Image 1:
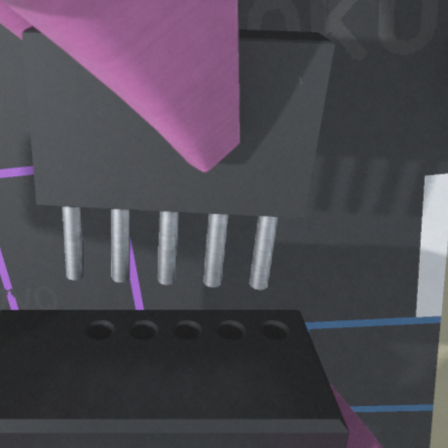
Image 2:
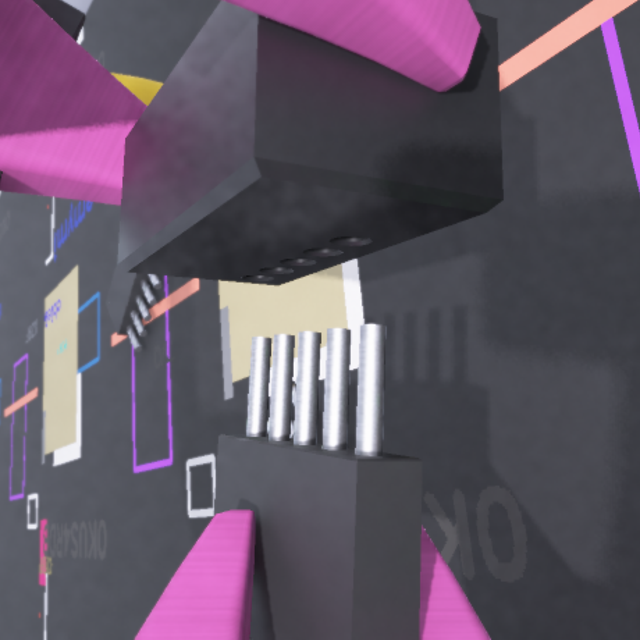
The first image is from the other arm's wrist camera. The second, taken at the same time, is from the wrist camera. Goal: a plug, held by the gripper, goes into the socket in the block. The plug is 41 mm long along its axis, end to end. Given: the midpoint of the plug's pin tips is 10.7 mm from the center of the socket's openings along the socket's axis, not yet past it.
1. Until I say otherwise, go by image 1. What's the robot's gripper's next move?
Twist the plug 3° counterclockwise, as seen from its tail end. Shift the plug 3.9 mm right. Then guide it straight in.

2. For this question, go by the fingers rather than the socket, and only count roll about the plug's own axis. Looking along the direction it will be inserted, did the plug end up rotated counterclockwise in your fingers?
No

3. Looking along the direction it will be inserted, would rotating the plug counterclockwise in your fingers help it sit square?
Yes

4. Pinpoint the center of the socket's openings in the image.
(187, 329)

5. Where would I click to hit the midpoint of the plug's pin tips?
(166, 279)

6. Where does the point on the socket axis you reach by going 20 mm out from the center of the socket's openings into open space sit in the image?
(190, 233)

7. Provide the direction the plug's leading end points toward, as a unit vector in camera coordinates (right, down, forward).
[-0.03, 0.89, 0.45]

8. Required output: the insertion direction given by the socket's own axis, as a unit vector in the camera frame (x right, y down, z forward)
[0.00, 0.90, 0.43]

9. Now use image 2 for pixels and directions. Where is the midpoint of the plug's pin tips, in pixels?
(310, 332)

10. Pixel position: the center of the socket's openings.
(298, 262)

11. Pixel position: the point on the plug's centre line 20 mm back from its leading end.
(303, 479)

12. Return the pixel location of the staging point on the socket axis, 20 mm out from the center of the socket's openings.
(295, 399)

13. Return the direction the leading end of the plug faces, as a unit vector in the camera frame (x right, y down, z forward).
[0.04, -0.99, 0.17]

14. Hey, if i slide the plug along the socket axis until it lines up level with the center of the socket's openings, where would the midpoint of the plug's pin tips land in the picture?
(311, 257)

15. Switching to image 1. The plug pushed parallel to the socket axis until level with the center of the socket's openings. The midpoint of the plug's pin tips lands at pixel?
(166, 328)

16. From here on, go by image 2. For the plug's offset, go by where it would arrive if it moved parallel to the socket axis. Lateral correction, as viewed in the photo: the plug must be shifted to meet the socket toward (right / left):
Left

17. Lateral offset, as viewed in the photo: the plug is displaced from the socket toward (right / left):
Right
